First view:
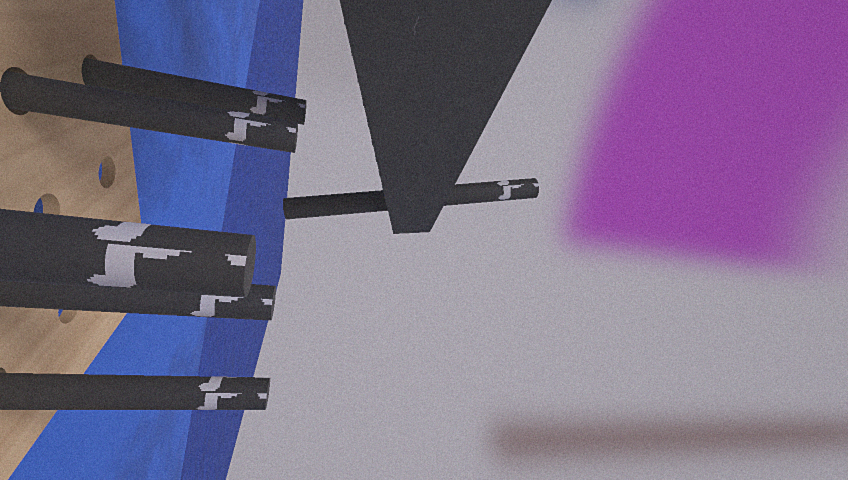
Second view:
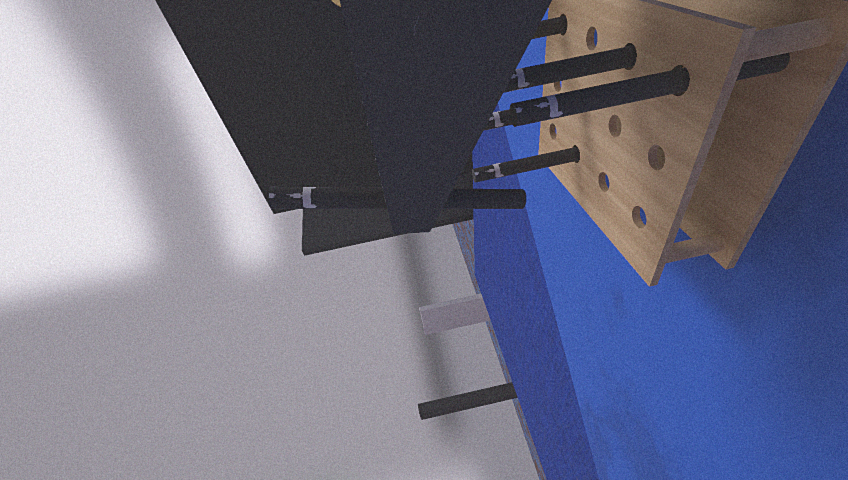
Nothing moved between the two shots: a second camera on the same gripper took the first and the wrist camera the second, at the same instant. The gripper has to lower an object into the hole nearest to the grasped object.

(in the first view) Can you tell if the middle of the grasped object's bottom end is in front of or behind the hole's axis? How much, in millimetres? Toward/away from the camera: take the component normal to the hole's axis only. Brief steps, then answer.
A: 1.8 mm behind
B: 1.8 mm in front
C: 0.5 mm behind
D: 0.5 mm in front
The first view: tip at [285, 208], hole at [107, 172]
The second view: tip at [522, 199], hole at [656, 157]
Let g be the gap along the axis, d the offset away from the first view's camera, and s the offset downward in the first view
s ≈ 2.9 mm
In the first view it looks 31.3 mm out along the axis: 0.91 g + 0.41 d - 0.01 s = 31.3
In the second view it looks 3.0 mm across the axis (down is positive): 0.88 d + 0.48 s = 3.0
Solving: g = 33.6 mm, d = 1.8 mm
=> A

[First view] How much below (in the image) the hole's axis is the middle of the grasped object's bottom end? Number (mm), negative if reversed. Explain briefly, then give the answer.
Tip at [285, 208], hole at [107, 172]
Gap along the axis ≈ 33.5 mm
Pushed straight in, it lands at [111, 187]
Its miss has a component of 14.5 px toward the bottom of the picture
Scale that way ≈ 5.05 px/mm
Offset = 14.5 / 5.05 = 2.9 mm
=> 2.9

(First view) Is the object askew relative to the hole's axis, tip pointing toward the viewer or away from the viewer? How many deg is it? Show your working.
If it were straight, the object would be seen about 86° from end-on
It's seen about 79° from end-on
Its tail end leans 86 - 79 = 7° toward the viewer, so its tip points away from the viewer
=> 7 degrees away

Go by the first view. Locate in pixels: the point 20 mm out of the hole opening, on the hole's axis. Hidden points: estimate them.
[218, 186]

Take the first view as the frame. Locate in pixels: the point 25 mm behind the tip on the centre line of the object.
[397, 199]

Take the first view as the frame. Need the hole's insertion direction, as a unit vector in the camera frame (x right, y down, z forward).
[-0.96, -0.11, -0.25]

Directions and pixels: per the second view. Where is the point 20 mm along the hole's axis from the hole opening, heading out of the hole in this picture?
[576, 174]

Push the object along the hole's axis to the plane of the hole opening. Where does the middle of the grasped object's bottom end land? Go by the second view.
[654, 170]
